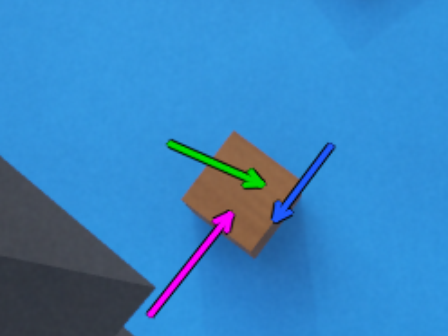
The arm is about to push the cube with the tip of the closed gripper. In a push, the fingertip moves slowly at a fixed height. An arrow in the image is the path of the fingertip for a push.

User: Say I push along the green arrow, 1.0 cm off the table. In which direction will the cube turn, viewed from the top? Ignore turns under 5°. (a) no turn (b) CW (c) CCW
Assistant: b
